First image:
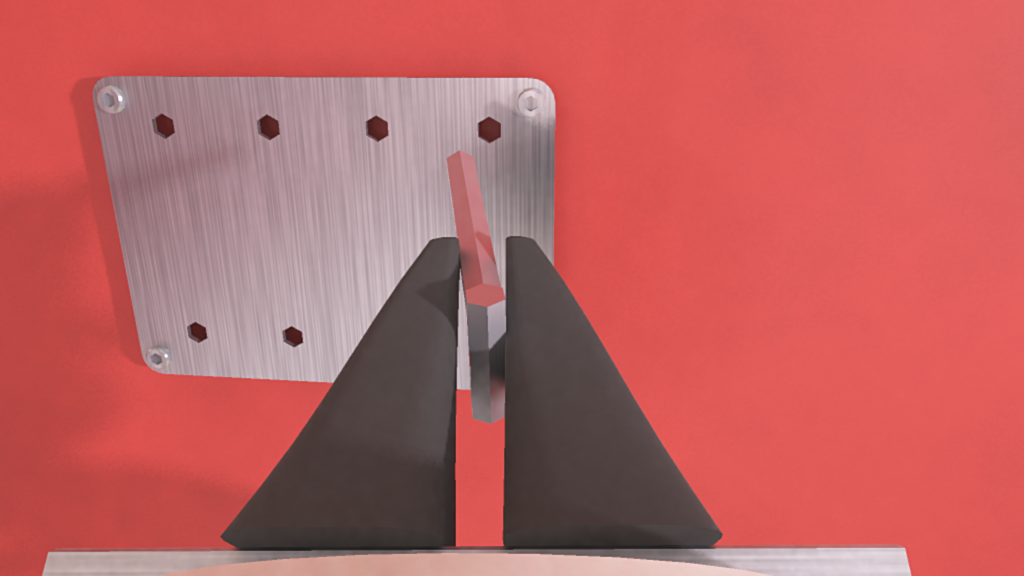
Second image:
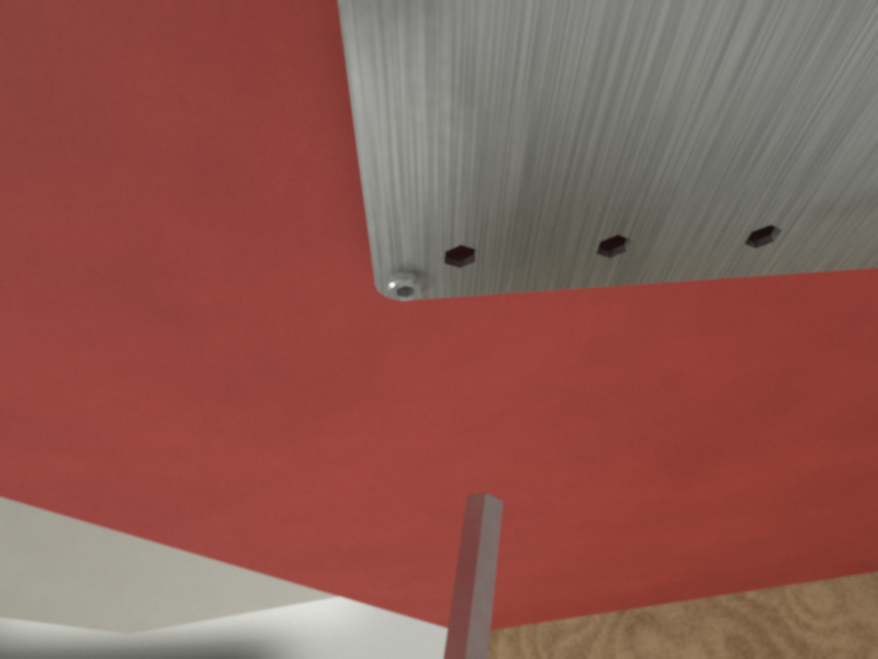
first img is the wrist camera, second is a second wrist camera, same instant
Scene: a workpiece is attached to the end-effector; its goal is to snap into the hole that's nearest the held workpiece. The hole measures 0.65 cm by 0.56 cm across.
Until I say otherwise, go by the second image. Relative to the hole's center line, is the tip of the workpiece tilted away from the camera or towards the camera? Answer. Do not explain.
Away

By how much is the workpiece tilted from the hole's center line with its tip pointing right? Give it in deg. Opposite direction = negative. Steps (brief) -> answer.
Tip at (484, 501)
10 mm back along its center line: (476, 569)
If it were straight, that would be at (494, 576)
The difference has a component of 16.8 px left
At about 7.64 px/mm, that's 16.8 / 7.64 = 2.2 mm
Its back end leans asin(2.2 / 10) = 13° that way, so its tip points right
Answer: 13

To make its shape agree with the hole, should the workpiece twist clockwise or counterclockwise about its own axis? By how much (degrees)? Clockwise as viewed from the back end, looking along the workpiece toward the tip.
0 degrees

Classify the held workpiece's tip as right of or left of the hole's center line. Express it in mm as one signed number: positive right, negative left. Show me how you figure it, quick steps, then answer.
Tip at (484, 501), hole at (460, 256)
Gap along the axis ≈ 43.6 mm
Pushed straight in, it lands at (453, 260)
Its miss has a component of 7.6 px left
Scale that way ≈ 5.65 px/mm
Offset = 7.6 / 5.65 = 1.3 mm
Answer: -1.3

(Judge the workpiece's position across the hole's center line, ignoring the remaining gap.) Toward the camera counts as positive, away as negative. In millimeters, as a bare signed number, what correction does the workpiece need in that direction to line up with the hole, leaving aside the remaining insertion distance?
0.8
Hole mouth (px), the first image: (489, 130)
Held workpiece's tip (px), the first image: (460, 163)
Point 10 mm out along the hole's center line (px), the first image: (482, 137)
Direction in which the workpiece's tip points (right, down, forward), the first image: [-0.12, -0.54, 0.83]
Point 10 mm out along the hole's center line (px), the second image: (466, 302)
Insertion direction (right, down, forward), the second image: [-0.09, -0.84, 0.54]
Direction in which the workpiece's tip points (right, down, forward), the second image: [0.16, -0.70, 0.70]
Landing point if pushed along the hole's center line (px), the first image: (494, 126)
